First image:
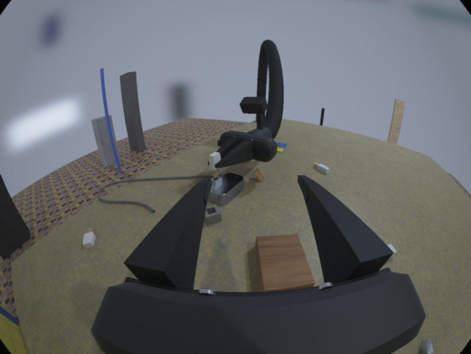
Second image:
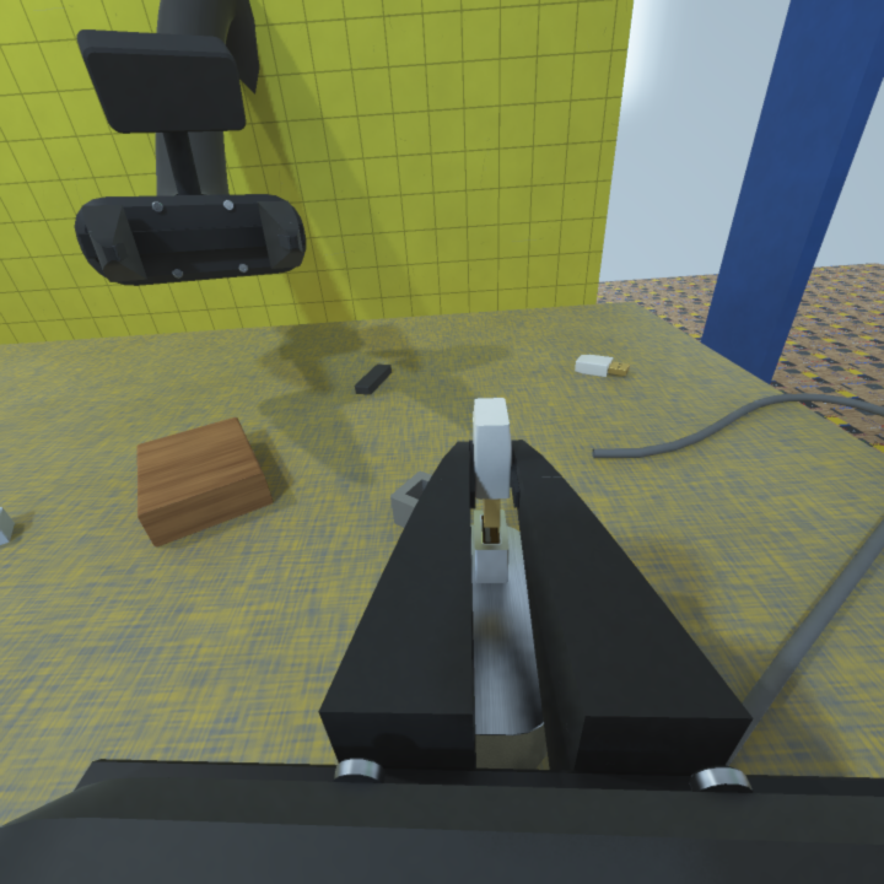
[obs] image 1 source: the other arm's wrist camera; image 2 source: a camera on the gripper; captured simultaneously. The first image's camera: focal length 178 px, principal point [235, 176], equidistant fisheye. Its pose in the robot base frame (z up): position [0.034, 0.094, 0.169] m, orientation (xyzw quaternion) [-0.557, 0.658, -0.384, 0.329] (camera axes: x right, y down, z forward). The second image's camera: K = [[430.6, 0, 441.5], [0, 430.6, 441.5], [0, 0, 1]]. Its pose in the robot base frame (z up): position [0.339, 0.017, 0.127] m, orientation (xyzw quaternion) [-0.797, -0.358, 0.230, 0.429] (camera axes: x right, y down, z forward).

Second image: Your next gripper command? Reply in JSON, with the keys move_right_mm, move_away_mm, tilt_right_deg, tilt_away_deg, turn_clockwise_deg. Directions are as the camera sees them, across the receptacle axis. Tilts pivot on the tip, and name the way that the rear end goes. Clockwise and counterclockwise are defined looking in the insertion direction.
{"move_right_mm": -0.2, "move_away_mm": -0.1, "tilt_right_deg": 0, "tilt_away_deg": 0, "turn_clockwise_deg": 0}
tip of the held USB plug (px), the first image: [215, 175]
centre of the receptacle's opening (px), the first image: [216, 178]
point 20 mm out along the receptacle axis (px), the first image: [215, 166]
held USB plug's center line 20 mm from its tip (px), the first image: [215, 163]
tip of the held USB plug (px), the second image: [491, 513]
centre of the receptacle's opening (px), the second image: [490, 528]
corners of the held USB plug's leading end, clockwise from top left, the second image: [482, 500], [497, 500], [500, 527], [484, 528]
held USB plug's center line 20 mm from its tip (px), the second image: [491, 457]
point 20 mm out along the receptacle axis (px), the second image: [490, 475]
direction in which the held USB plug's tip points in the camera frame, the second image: [0.06, 0.85, 0.53]
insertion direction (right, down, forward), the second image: [0.06, 0.85, 0.53]
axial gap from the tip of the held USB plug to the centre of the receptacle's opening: 5.9 mm
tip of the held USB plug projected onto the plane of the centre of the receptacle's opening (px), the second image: [491, 528]
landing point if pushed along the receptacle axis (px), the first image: [216, 178]
